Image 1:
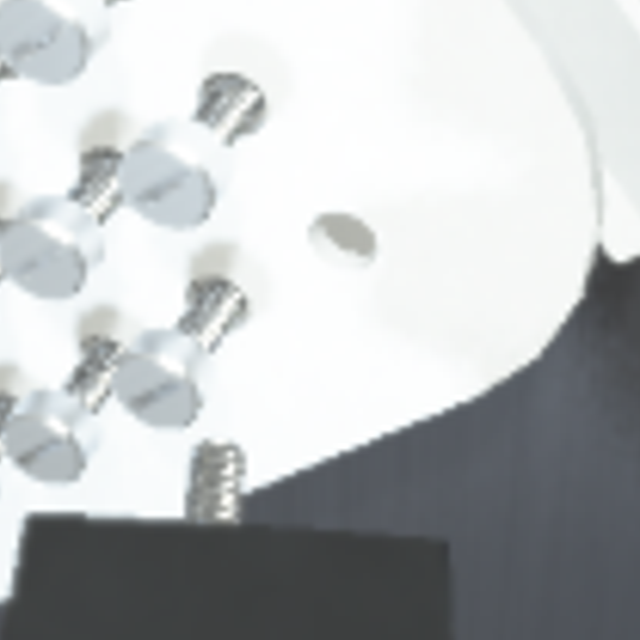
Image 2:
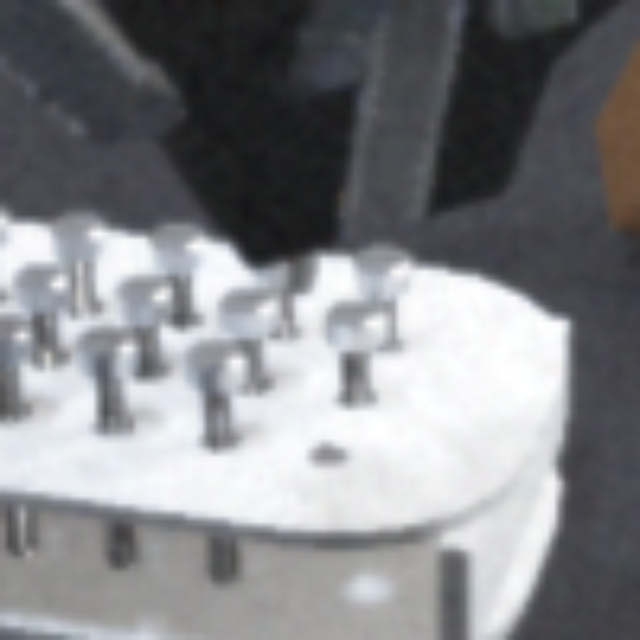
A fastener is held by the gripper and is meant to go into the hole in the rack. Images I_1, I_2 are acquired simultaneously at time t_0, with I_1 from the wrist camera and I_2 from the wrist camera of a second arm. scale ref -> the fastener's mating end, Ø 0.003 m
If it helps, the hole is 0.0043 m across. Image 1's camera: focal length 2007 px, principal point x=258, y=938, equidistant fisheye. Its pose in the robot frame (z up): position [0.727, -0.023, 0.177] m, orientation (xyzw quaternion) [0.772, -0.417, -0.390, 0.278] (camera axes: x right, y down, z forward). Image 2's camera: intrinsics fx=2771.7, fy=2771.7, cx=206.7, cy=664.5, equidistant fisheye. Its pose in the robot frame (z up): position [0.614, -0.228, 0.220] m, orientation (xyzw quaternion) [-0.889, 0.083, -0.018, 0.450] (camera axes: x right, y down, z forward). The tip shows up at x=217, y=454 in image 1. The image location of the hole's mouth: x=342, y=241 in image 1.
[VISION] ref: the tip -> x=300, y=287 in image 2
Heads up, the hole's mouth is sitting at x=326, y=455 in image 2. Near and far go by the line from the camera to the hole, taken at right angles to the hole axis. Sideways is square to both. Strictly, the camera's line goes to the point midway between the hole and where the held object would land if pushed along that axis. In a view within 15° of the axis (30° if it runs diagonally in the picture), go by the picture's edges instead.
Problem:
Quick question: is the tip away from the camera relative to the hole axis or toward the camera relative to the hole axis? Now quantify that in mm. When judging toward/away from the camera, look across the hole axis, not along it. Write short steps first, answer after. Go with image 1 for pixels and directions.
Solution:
Image 1: tip at x=217, y=454, hole at x=342, y=241
Image 2: tip at x=300, y=287, hole at x=326, y=455
Let g be the gap along the axis, d the offset away from image 1's camera, and s the offset to the right in image 1
s ≈ 0.7 mm
In image 1 it looks 12.9 mm out along the axis: 0.62 g + 0.78 d = 12.9
In image 2 it looks 14.7 mm out along the axis: 0.85 g - 0.07 d - 0.53 s = 14.7
Solving: g = 17.9 mm, d = 2.3 mm
Answer: Away, 2.3 mm
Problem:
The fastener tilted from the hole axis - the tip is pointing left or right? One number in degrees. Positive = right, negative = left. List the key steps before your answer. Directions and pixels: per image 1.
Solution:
Tip at x=217, y=454
10 mm back along its center line: x=205, y=595
If it were straight, that would be at x=138, y=577
The difference has a component of 66.2 px right
At about 20.51 px/mm, that's 66.2 / 20.51 = 3.2 mm
Its back end leans asin(3.2 / 10) = 19° that way, so its tip points left
Answer: -19
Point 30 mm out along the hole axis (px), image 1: x=124, y=572
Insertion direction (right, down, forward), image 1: [0.37, -0.76, 0.54]
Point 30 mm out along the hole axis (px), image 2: x=319, y=158
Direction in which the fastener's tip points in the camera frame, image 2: [-0.08, 0.58, 0.81]
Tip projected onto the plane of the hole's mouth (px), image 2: x=304, y=461
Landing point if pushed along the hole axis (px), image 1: x=337, y=271
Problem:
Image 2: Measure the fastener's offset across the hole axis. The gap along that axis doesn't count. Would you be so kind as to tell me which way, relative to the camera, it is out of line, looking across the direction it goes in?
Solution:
Toward the camera
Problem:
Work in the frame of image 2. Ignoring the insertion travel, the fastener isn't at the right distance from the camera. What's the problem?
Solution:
It's too close to the camera.
